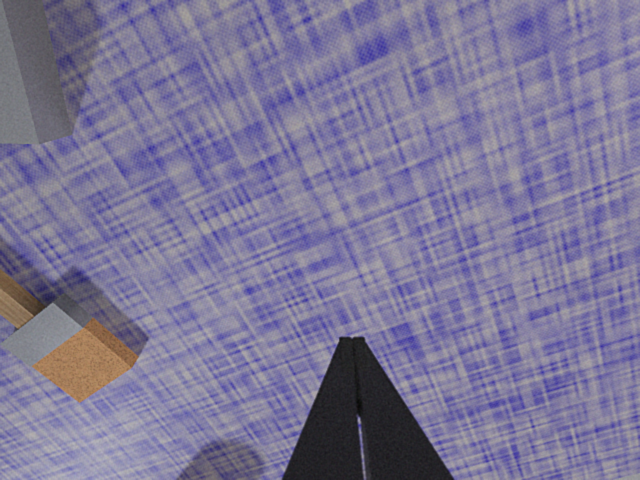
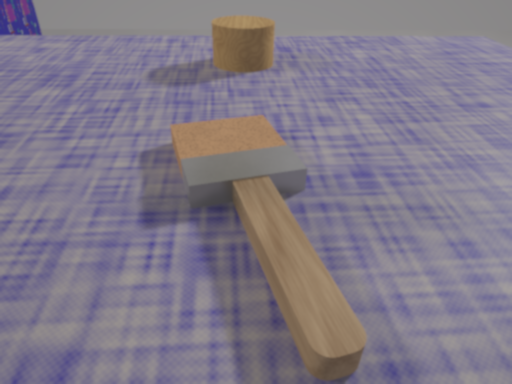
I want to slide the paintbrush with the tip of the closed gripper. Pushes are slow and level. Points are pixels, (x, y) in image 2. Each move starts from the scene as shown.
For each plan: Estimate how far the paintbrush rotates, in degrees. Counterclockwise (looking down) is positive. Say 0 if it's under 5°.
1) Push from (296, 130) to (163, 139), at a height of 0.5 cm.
40
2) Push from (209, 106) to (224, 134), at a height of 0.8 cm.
0
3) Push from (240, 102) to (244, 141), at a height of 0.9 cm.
0
